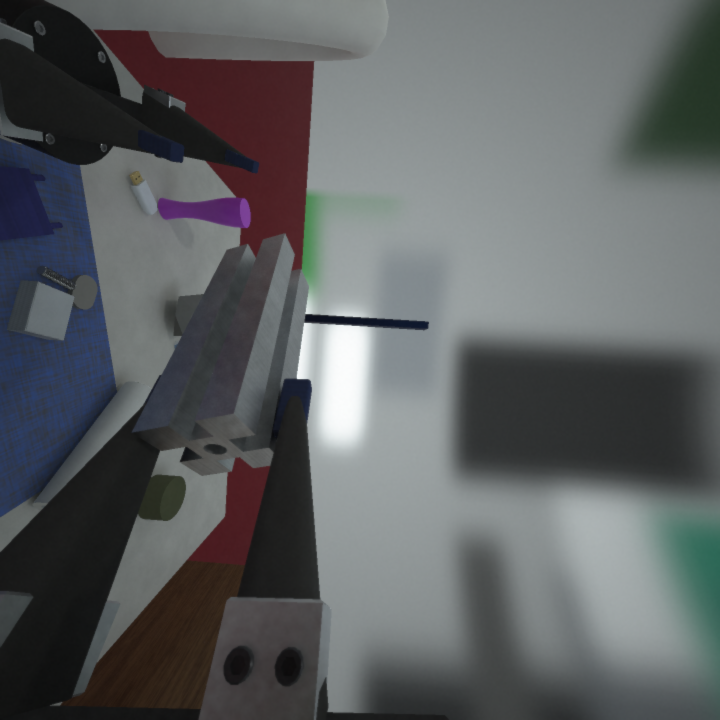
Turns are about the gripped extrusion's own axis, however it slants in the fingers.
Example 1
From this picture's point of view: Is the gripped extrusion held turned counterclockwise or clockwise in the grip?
Counterclockwise

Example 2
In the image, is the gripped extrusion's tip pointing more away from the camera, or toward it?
Away

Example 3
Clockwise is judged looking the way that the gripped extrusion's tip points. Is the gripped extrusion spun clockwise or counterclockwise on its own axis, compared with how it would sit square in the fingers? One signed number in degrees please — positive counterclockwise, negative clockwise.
16

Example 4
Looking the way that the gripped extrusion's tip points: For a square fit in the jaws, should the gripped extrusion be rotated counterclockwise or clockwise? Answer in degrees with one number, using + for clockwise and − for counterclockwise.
16

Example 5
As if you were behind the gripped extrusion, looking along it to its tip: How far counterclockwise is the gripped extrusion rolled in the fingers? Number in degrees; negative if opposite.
16
